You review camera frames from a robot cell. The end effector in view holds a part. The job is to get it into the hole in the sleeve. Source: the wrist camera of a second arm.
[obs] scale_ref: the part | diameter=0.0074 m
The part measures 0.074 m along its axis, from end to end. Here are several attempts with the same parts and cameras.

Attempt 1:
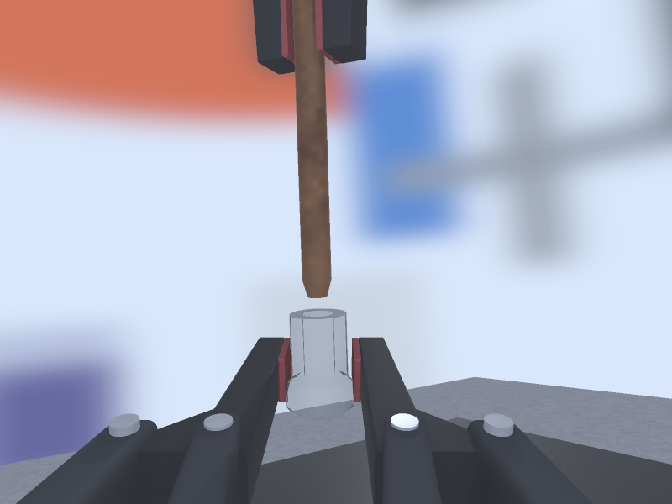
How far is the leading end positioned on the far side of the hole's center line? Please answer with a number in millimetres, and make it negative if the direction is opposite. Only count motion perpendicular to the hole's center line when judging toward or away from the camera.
0.0
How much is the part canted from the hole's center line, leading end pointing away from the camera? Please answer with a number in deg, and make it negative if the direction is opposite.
0
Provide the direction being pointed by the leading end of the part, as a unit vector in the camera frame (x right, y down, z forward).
[0.03, 1.00, 0.06]

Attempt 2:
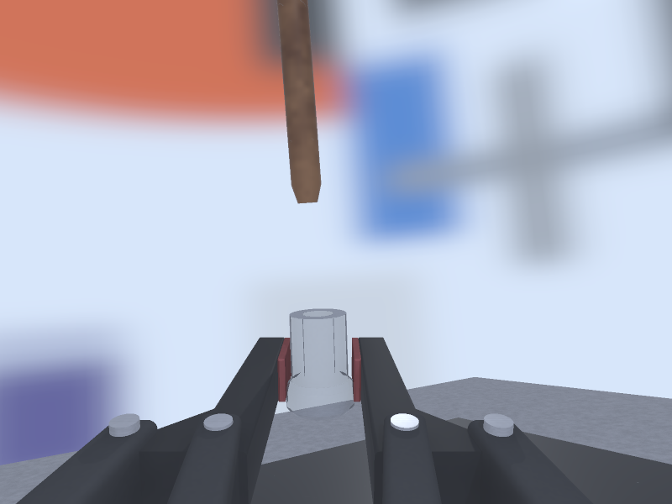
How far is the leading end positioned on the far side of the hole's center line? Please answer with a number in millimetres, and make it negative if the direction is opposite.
0.0
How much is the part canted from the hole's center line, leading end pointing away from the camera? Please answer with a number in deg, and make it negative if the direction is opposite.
+2
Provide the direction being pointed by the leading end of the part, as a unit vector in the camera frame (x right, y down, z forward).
[0.07, 0.99, 0.09]

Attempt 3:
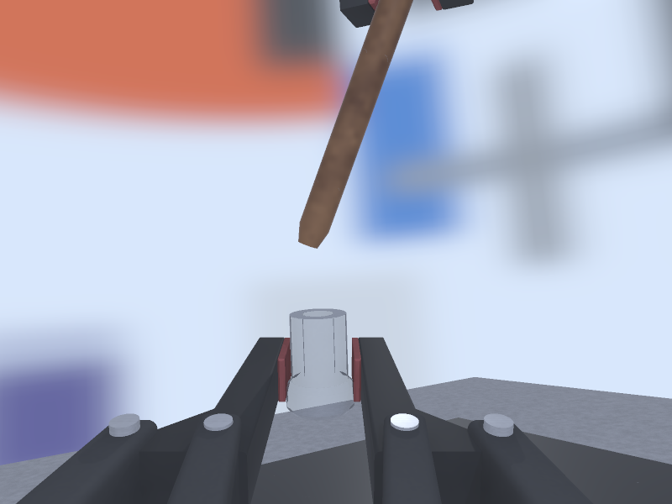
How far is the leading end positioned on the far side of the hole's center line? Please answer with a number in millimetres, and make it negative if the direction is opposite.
-4.0
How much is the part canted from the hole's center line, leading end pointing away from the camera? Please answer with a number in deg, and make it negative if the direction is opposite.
+4
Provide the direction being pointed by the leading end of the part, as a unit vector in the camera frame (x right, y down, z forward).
[-0.34, 0.94, 0.09]
